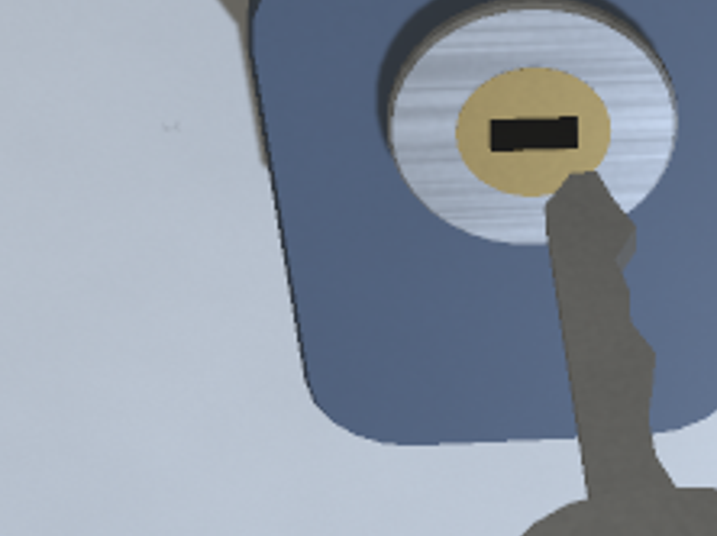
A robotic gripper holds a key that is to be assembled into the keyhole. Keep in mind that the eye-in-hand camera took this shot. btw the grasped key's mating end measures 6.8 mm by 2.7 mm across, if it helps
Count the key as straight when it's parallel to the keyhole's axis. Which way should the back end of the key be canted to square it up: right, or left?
It should be canted left.

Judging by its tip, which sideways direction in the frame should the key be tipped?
Right

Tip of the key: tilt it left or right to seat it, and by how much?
Right by 3°

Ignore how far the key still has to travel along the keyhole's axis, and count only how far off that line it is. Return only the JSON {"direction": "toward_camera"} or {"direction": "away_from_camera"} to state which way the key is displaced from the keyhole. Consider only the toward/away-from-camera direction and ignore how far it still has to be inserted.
{"direction": "toward_camera"}

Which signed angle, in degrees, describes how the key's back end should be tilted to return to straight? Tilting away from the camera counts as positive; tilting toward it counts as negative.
-7°

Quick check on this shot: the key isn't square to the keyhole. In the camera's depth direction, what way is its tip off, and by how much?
Toward the camera, 7°

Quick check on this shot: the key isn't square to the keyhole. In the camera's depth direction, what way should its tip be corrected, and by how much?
Away from the camera, 7°

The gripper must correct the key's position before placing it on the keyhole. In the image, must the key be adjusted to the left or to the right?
To the left
